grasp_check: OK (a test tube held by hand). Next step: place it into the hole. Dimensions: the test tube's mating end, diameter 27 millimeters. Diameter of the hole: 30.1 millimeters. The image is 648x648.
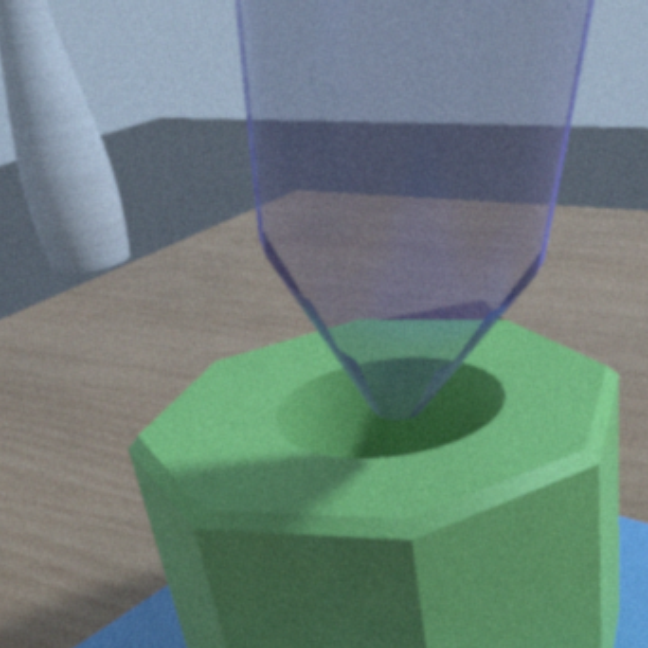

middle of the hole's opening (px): [390, 403]
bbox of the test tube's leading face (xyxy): [366, 375, 426, 420]
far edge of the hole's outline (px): [384, 359]
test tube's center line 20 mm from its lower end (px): [403, 259]
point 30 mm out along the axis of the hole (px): [358, 163]
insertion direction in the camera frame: [0.08, 0.84, 0.54]
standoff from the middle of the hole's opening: 8 mm
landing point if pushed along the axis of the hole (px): [404, 455]
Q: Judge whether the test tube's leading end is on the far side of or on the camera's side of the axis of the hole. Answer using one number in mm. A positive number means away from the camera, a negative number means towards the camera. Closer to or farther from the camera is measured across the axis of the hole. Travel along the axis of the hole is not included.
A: -15
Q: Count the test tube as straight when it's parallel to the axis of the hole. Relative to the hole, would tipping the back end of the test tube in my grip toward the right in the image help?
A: No
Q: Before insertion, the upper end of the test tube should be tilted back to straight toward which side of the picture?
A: Left
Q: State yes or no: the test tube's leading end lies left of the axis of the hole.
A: no
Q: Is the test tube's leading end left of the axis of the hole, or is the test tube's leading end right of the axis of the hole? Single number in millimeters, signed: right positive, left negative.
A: +1
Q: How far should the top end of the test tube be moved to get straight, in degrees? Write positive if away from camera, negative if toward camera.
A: +25°
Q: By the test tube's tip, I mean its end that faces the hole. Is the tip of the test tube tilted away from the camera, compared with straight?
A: Yes
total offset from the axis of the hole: 15 mm
